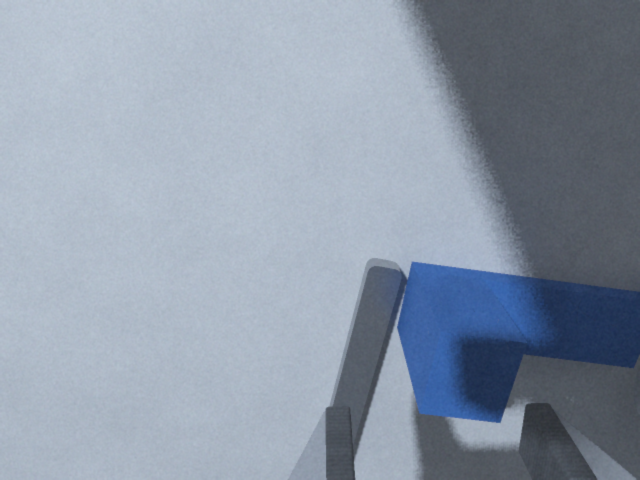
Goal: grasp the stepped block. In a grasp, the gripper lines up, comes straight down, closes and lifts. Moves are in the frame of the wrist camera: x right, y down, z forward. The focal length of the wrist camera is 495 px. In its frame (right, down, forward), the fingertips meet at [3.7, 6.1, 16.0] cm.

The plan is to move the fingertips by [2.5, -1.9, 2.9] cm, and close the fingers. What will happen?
The fingers miss it, and close on air.
